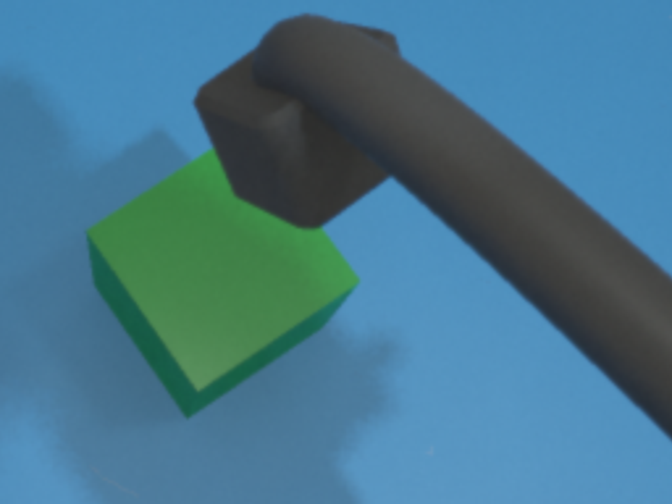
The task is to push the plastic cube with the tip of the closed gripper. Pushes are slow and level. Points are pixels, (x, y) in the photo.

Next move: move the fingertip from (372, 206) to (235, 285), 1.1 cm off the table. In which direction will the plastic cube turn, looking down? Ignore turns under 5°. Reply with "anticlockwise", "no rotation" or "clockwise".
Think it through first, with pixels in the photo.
In the photo, it goes mostly left.
The center of mass is at (214, 283). Projected to the push's height, it's at (210, 298).
The push's line passes through the center of mass.
Pushing left, through the center of mass, slides it with almost no turn.
Answer: no rotation
